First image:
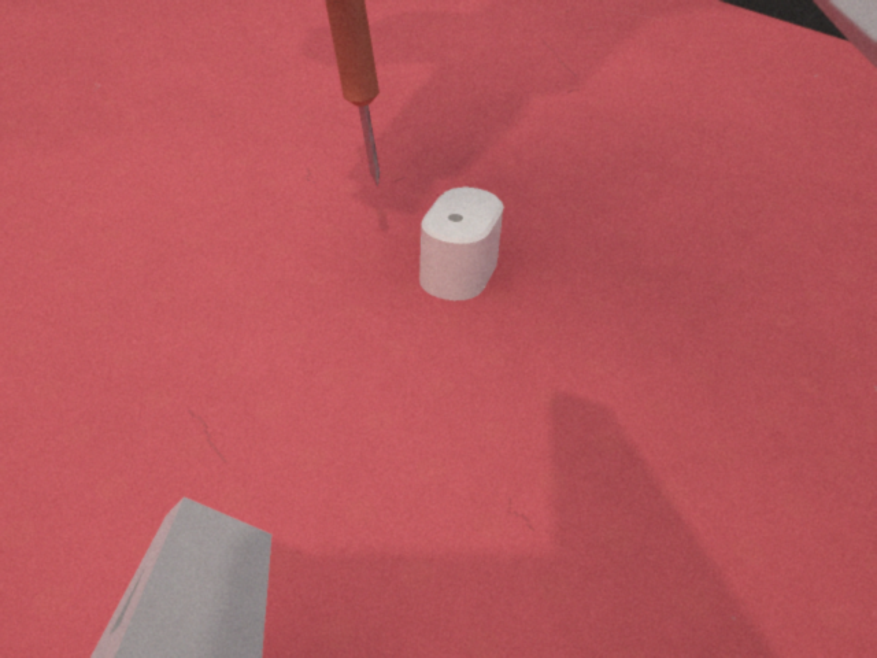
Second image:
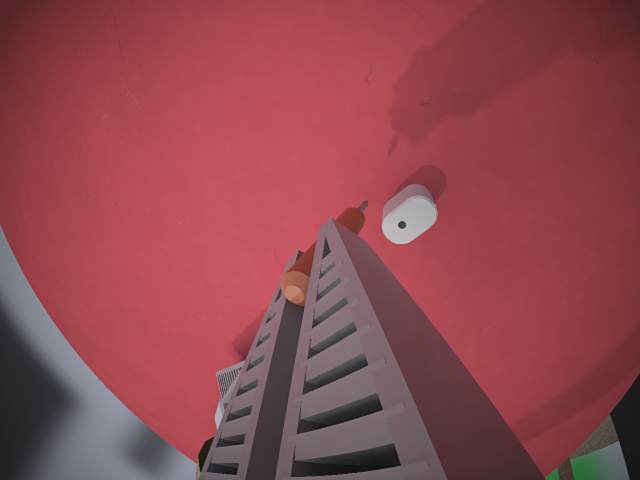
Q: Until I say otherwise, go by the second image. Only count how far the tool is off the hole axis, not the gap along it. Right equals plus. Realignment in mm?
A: 14.2 mm
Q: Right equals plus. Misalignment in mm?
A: -14.2 mm
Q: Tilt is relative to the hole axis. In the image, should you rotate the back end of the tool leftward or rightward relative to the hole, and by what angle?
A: Rightward, 7.5°
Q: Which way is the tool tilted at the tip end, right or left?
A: Right
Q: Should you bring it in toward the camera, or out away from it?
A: Out away from it
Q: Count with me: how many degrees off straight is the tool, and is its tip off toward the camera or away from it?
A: 4.7 degrees, away from the camera.
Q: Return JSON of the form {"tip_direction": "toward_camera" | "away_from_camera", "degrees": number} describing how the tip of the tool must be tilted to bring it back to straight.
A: {"tip_direction": "toward_camera", "degrees": 4.7}
